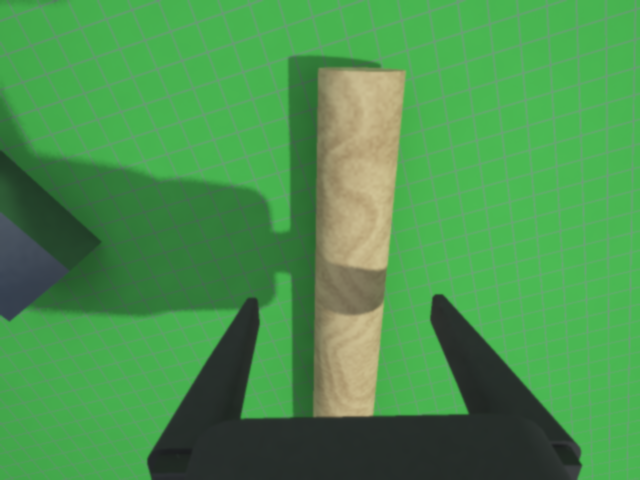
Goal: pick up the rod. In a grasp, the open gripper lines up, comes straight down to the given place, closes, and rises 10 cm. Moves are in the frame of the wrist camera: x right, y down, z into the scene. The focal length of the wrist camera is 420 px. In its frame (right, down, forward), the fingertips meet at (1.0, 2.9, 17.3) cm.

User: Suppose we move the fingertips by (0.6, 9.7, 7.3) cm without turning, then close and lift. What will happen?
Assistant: It's held firmly, and lifts cleanly.

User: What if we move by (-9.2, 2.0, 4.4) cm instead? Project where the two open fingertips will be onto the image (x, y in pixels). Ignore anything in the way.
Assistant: (93, 335) and (230, 332)

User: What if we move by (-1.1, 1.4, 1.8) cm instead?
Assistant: (240, 335) and (396, 332)

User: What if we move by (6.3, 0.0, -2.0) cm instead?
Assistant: (424, 320) and (619, 316)

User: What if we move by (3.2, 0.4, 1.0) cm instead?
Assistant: (336, 316) and (499, 313)
